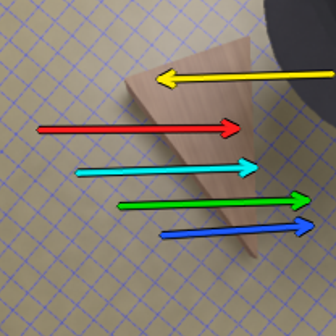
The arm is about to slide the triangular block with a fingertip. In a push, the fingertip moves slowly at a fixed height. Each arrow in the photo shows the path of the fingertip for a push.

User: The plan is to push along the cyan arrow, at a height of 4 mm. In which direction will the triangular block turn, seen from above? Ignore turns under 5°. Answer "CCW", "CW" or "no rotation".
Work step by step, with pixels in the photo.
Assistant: The push goes from (78, 172) to (254, 167).
In the photo, it goes mostly right.
The center of mass is at (208, 128).
The push's line passes below the center of mass.
Pushing right, below the center of mass, turns it counterclockwise.
Answer: CCW
